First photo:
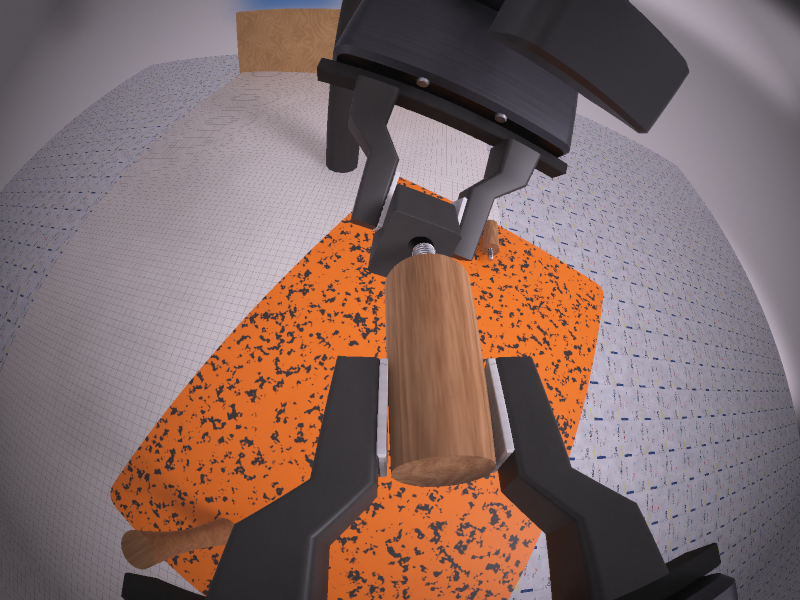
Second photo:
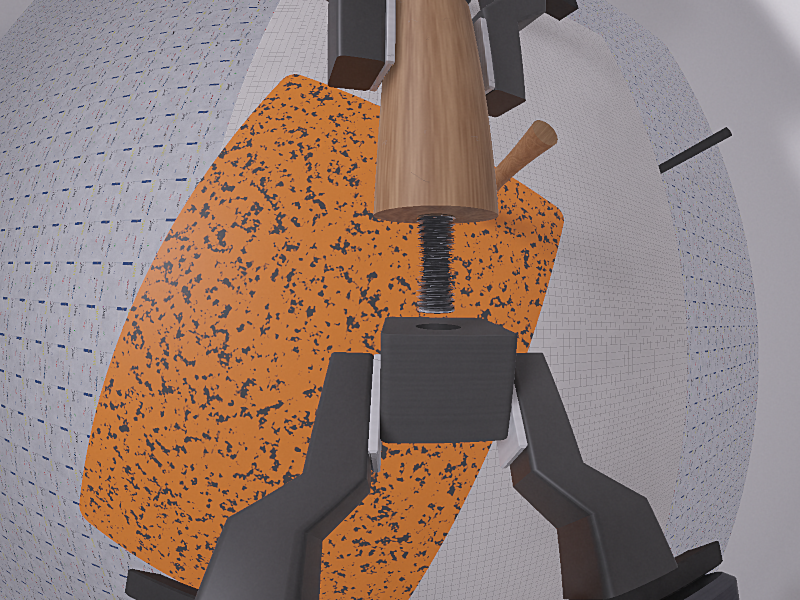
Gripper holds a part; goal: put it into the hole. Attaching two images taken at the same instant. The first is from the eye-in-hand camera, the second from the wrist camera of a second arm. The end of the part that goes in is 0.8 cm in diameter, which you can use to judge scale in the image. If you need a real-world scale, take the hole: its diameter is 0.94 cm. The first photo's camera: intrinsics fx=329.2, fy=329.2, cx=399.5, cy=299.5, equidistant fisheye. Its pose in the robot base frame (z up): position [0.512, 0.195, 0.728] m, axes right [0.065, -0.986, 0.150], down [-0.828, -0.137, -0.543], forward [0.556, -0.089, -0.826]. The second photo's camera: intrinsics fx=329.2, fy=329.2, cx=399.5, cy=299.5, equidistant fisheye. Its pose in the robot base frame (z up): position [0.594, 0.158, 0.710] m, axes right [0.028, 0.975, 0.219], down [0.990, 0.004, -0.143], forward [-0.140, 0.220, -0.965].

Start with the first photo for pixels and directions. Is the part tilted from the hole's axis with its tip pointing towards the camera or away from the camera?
away
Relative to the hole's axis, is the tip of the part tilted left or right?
left
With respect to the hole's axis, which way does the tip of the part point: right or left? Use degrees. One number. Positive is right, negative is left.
-2
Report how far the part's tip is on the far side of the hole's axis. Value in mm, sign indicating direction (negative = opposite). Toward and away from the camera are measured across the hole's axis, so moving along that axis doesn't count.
-0.5
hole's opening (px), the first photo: (420, 247)
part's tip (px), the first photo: (423, 251)
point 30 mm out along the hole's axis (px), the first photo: (422, 310)
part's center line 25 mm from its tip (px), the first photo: (429, 302)
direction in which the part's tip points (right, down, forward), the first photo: [0.00, -0.67, 0.74]
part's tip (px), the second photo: (435, 311)
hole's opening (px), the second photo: (438, 326)
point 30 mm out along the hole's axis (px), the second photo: (440, 183)
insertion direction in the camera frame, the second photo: [-0.02, 1.00, 0.06]
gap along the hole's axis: 3.3 mm
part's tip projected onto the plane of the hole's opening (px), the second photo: (435, 327)
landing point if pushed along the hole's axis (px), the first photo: (423, 246)
